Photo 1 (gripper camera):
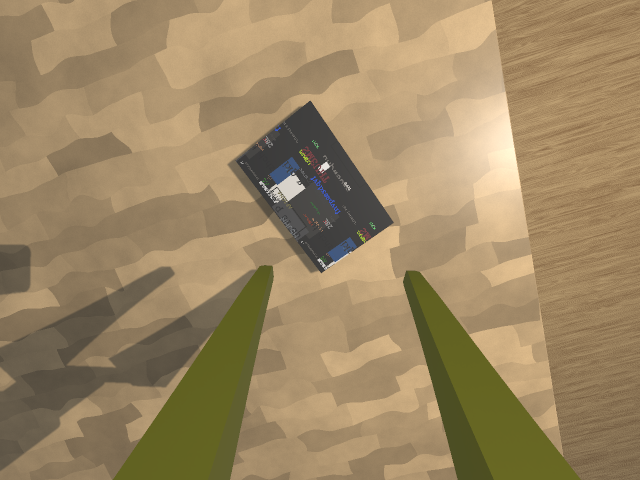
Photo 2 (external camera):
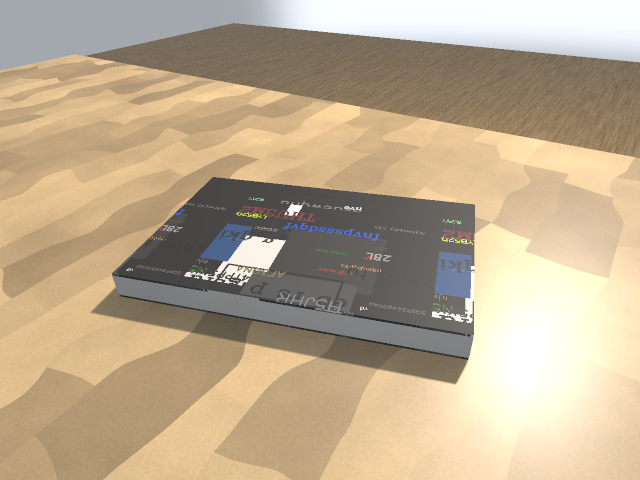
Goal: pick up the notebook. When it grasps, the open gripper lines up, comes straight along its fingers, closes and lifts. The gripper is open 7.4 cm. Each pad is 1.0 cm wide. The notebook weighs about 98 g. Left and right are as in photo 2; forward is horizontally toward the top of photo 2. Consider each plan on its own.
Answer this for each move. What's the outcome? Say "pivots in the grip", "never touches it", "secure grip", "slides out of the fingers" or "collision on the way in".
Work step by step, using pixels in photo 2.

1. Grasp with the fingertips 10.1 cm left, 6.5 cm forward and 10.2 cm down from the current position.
Open fingertips: [107, 219] and [251, 173]
Their height above the table: 1.1 cm
Way in: clear.
The fingers overlap it by 0.3 cm from their tips.
They meet a corner or a slope.
That's too steep for friction to hold.
Answer: slides out of the fingers

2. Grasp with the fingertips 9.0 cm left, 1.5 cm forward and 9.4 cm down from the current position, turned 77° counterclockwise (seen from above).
Open fingertips: [167, 196] and [198, 293]
Their height above the table: 1.8 cm
Way in: clear.
Between the pads: nothing. They close 0.5 cm short of it.
Answer: never touches it
